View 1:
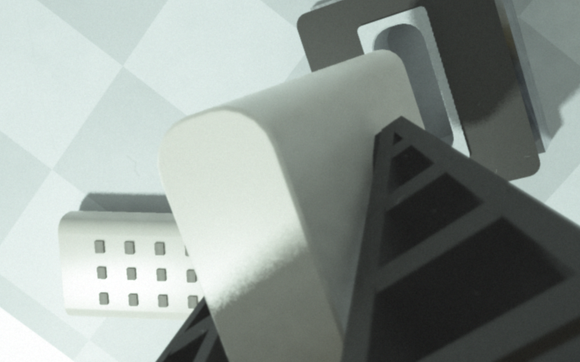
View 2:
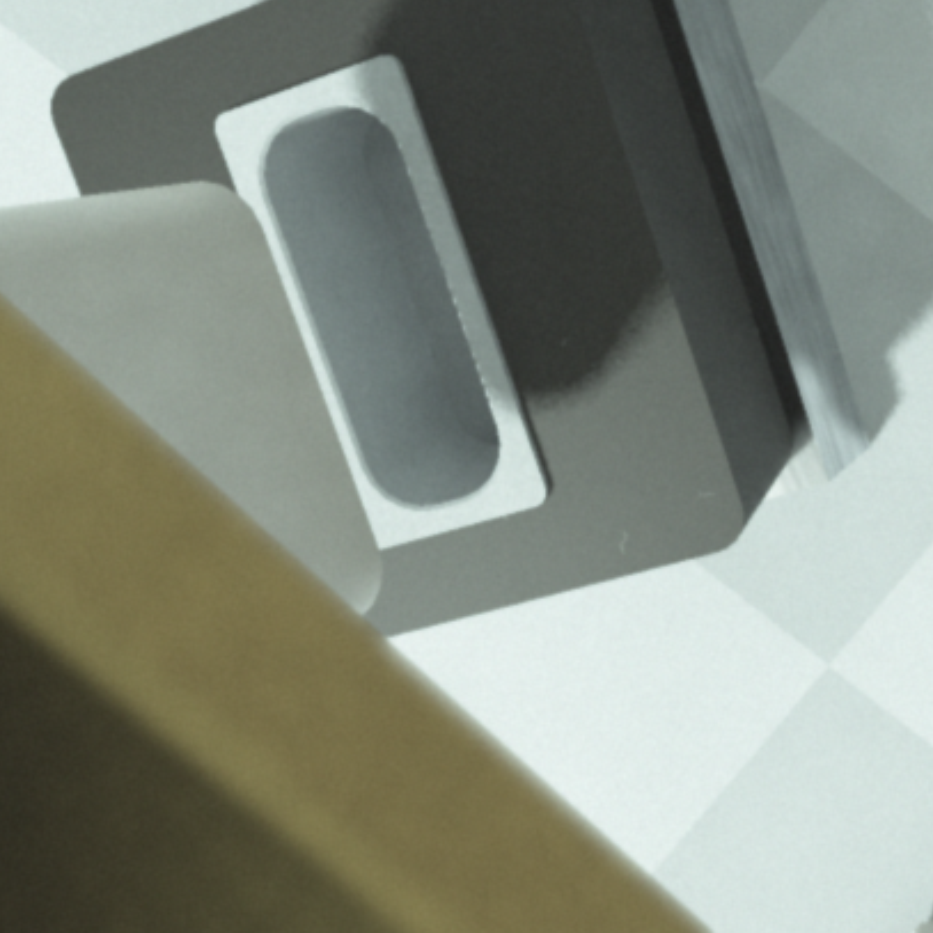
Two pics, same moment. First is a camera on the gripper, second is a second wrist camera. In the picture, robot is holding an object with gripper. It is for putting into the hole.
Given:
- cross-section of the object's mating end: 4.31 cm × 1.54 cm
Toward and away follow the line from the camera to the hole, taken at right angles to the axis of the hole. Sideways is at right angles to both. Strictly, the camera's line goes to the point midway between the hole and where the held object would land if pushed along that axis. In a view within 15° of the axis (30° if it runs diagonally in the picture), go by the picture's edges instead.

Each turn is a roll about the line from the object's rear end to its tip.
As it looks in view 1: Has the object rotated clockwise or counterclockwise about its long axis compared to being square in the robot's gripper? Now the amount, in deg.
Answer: 18.7 deg clockwise
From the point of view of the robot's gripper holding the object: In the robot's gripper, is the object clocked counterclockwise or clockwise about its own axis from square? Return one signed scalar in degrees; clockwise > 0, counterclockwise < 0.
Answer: 18.7
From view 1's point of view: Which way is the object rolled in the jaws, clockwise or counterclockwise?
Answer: clockwise
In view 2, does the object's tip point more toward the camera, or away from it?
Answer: away
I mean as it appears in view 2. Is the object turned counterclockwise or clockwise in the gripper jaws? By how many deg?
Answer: 18.7 deg clockwise
